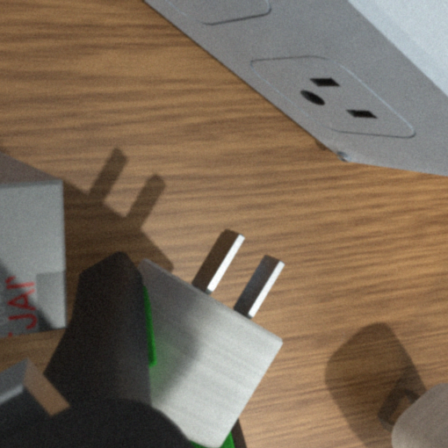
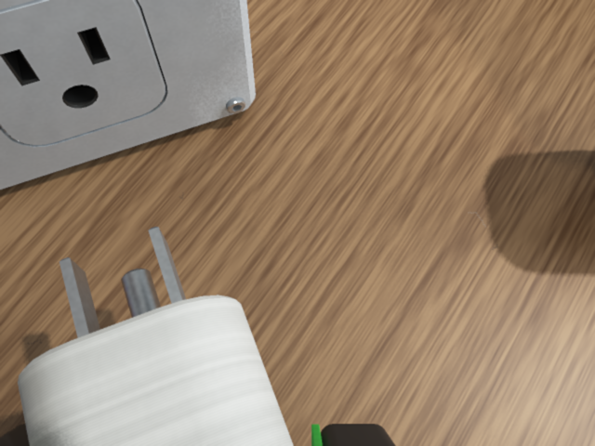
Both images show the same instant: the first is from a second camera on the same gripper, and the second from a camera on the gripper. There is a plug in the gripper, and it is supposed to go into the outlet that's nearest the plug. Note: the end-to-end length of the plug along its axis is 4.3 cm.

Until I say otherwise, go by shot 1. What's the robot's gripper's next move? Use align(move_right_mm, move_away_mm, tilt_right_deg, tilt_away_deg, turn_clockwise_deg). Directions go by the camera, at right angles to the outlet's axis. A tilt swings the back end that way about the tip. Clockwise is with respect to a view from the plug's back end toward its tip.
align(-0.2, -0.4, 0, 0, 0)
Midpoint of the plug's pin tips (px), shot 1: (243, 240)
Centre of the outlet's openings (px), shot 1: (328, 98)
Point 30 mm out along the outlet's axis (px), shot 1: (260, 210)
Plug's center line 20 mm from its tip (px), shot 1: (199, 314)
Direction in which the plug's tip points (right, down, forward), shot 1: [0.51, -0.86, -0.02]
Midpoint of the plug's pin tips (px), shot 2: (125, 261)
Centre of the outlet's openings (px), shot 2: (69, 76)
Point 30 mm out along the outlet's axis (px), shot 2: (109, 218)
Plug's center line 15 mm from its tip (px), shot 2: (151, 352)
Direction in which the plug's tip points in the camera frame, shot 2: [-0.37, -0.85, 0.37]
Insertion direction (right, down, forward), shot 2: [-0.37, -0.85, 0.38]
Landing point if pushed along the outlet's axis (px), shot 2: (71, 76)
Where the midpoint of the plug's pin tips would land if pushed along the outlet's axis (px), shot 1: (328, 99)
